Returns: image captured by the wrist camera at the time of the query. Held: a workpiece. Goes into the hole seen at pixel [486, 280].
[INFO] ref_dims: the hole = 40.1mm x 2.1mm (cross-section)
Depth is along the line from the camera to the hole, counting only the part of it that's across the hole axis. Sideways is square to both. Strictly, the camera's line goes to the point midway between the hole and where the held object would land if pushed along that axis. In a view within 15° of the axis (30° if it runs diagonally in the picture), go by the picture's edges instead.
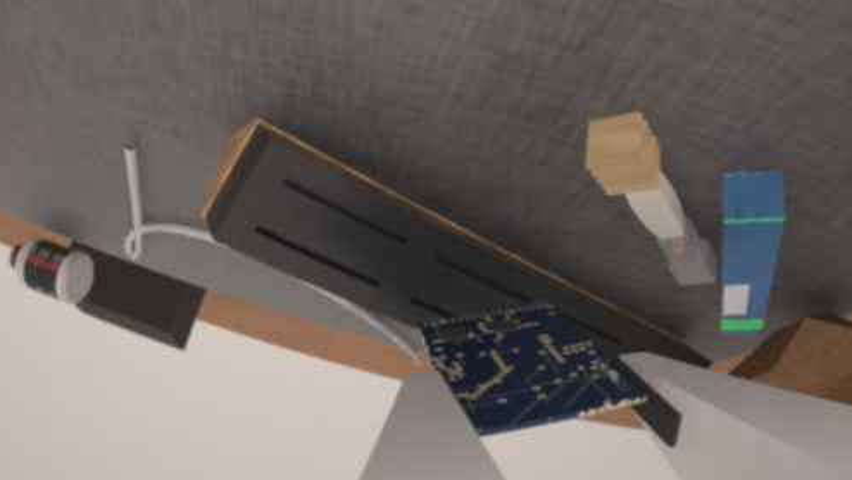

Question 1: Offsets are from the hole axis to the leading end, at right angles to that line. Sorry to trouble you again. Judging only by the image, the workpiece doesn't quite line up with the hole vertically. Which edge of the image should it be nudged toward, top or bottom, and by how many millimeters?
Top, 8.0 mm
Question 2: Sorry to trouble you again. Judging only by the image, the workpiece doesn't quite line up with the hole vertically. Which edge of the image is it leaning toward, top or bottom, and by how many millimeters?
Bottom, 8.0 mm
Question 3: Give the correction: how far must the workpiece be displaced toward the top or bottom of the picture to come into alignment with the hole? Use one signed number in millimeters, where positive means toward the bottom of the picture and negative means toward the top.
-8.0 mm
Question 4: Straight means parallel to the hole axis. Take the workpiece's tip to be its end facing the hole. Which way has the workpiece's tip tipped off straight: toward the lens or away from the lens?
Away from the lens, by 18°.
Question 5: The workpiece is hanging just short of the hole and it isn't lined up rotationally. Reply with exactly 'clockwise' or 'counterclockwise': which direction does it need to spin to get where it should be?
clockwise
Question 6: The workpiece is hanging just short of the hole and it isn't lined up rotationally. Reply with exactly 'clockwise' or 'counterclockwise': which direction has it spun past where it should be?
counterclockwise
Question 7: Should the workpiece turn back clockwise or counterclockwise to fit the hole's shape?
clockwise
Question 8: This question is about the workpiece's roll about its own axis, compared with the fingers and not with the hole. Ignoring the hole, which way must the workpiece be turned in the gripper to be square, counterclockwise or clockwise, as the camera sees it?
It must be turned clockwise in the gripper.
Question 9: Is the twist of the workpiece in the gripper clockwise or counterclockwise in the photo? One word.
counterclockwise
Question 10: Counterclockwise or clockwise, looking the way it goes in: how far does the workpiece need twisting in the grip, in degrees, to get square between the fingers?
clockwise, 6 degrees
